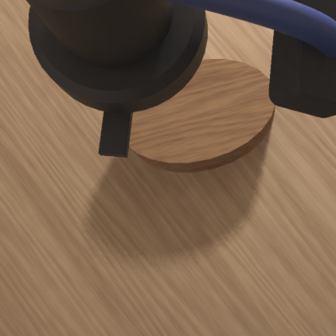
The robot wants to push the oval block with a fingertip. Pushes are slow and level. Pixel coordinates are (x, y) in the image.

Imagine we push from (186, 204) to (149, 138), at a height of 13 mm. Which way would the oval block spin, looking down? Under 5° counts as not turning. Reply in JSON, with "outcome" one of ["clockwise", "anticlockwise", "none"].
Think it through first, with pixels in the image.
In the image, it goes mostly up.
The center of mass is at (199, 117).
The push's line passes left of the center of mass.
Pushing up, left of the center of mass, turns it clockwise.
Answer: {"outcome": "clockwise"}
